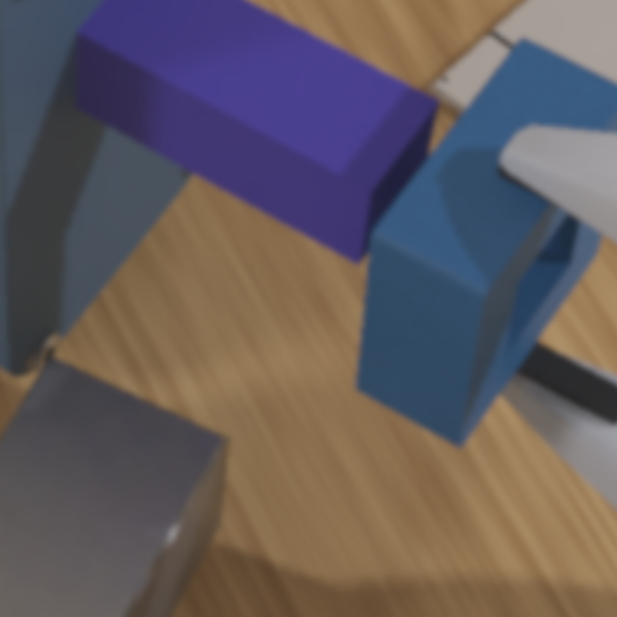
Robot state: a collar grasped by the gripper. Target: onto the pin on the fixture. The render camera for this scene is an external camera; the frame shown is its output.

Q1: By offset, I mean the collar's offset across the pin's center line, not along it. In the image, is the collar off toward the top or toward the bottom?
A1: Bottom
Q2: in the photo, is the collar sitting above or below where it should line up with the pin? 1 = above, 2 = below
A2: 2
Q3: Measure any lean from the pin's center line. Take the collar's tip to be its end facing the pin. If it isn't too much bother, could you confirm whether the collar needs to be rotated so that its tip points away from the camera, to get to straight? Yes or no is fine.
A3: No
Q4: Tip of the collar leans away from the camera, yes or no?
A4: Yes
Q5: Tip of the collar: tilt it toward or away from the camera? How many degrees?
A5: Toward, 2°
